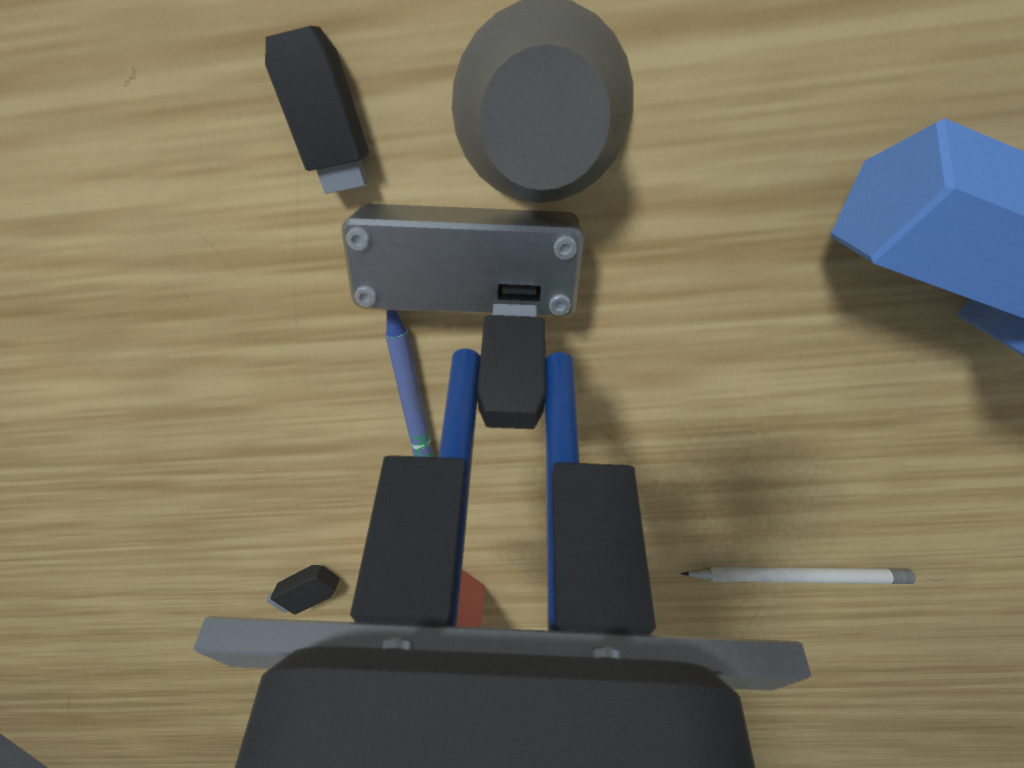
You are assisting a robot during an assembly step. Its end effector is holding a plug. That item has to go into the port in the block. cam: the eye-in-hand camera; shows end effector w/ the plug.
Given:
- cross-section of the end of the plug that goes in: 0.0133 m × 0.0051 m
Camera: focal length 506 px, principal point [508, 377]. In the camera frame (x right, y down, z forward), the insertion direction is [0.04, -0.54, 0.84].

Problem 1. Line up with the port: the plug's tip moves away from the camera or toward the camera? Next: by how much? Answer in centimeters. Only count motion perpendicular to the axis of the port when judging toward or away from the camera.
toward, 0.4 cm
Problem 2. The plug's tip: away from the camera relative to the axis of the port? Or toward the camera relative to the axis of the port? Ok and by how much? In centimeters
away, 0.4 cm
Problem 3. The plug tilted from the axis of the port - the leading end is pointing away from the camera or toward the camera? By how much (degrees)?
toward, 19°
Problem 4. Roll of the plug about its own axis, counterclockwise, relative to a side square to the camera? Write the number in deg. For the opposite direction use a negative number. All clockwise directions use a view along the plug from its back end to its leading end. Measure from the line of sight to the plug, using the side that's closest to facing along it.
0
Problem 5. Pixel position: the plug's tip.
[514, 310]
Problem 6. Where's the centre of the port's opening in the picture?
[519, 292]
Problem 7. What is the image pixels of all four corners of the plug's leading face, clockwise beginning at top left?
[493, 303], [536, 304], [535, 316], [493, 315]
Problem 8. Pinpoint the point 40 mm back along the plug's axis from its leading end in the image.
[510, 415]
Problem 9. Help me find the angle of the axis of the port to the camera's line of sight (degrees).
23°
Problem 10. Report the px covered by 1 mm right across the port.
3.1
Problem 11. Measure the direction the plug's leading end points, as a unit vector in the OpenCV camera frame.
[0.04, -0.78, 0.62]
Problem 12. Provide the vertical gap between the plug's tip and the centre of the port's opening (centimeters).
0.5 cm
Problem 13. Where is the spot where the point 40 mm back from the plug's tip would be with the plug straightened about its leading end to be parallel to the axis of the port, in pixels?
[510, 379]
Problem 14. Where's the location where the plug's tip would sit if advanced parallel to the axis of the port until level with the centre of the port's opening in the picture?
[515, 303]
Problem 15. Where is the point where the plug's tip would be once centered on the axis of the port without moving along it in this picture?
[518, 299]
